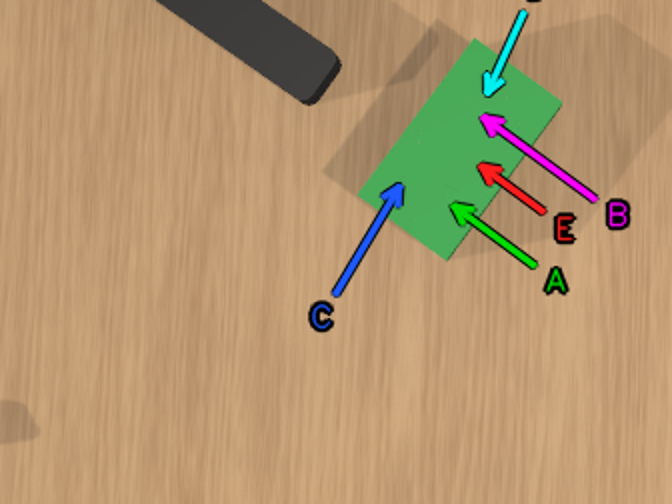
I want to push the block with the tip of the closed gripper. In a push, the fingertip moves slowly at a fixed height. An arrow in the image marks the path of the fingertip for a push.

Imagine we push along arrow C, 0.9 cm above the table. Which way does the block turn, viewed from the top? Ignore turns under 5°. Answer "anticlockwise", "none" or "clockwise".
clockwise
